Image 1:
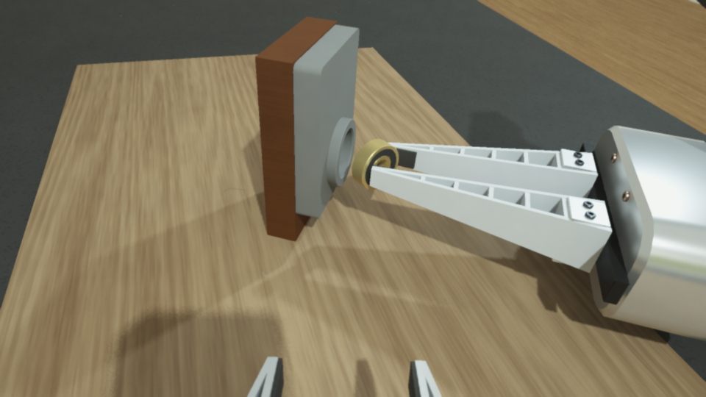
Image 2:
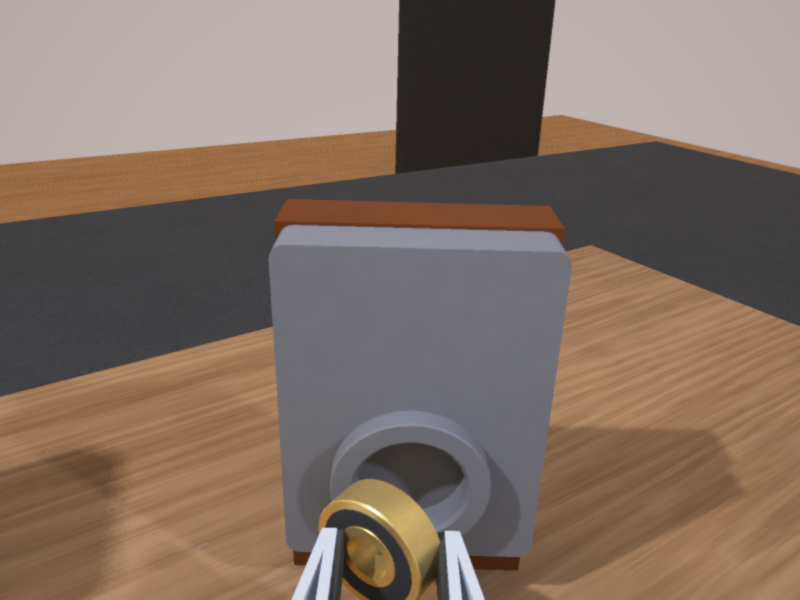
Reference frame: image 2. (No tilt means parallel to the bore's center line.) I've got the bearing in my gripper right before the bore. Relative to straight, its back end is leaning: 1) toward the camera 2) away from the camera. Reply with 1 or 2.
1

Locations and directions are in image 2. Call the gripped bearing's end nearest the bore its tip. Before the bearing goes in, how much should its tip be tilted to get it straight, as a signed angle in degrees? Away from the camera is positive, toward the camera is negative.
-2°

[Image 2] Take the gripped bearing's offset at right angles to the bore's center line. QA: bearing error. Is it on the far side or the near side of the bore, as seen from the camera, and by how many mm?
Near side, 1.1 mm

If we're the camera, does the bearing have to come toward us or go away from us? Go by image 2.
away from us

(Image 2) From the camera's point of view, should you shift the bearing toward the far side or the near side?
The far side

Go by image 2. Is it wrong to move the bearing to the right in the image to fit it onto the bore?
No

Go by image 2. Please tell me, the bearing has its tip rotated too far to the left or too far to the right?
Too far to the right.

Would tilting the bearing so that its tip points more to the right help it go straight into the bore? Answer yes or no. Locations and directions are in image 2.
no

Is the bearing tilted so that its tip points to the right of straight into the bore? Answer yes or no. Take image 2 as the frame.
yes
